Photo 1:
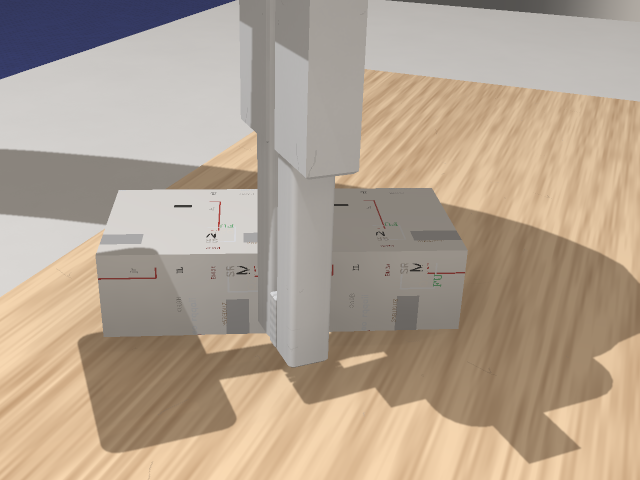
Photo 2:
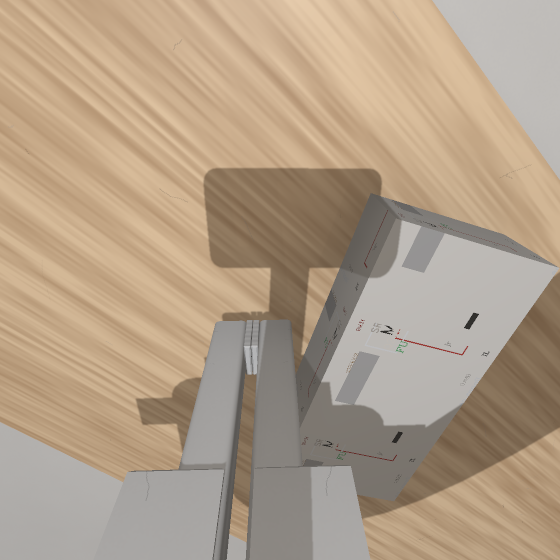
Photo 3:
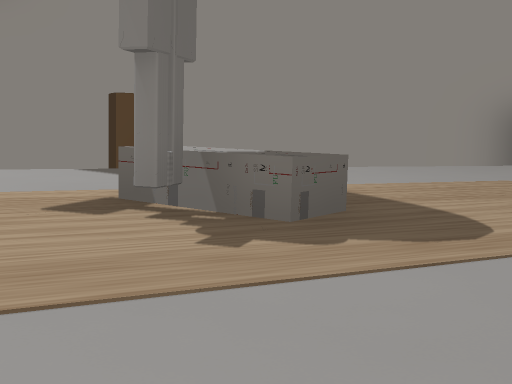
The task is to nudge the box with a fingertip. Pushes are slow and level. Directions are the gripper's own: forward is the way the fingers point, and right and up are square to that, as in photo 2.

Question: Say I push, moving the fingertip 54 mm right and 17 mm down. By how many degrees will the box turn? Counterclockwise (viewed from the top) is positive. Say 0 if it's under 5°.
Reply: 0
